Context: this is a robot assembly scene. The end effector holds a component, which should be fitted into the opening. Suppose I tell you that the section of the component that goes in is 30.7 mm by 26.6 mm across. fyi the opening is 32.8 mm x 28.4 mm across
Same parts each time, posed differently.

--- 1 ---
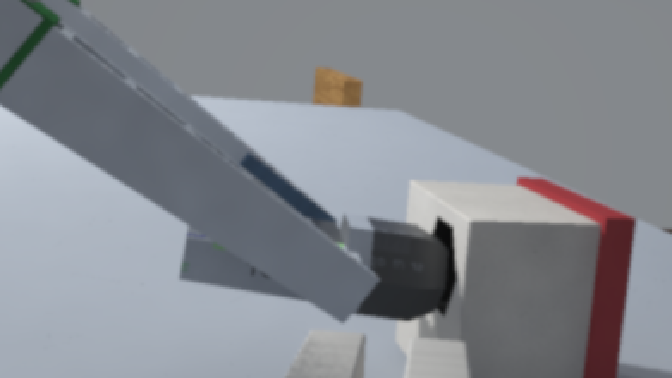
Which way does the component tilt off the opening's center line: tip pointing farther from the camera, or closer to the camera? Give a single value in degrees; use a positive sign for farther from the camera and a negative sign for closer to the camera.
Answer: -2.9
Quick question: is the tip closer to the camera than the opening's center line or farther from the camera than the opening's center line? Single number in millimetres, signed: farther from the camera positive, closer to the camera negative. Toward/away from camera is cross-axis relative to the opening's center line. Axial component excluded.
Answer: -1.3
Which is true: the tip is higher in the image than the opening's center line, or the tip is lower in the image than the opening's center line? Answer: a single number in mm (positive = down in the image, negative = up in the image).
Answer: 3.2
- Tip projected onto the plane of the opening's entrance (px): (442, 275)

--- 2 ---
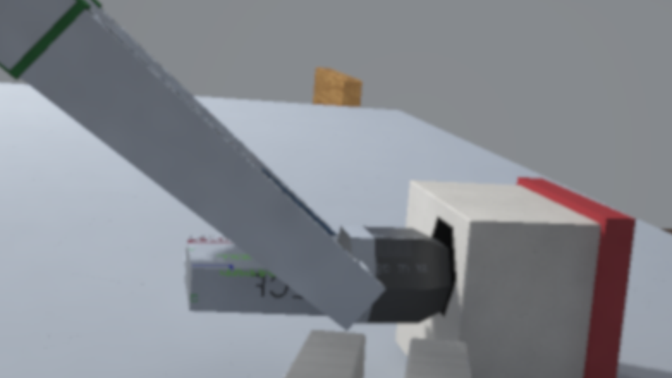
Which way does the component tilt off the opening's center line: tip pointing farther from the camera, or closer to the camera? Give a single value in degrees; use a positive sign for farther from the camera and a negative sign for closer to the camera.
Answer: 0.0
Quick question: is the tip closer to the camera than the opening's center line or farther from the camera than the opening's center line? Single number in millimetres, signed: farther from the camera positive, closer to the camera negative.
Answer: 0.7
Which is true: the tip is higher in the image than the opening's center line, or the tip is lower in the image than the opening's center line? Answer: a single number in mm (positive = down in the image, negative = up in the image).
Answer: 3.1
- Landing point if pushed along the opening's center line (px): (440, 275)
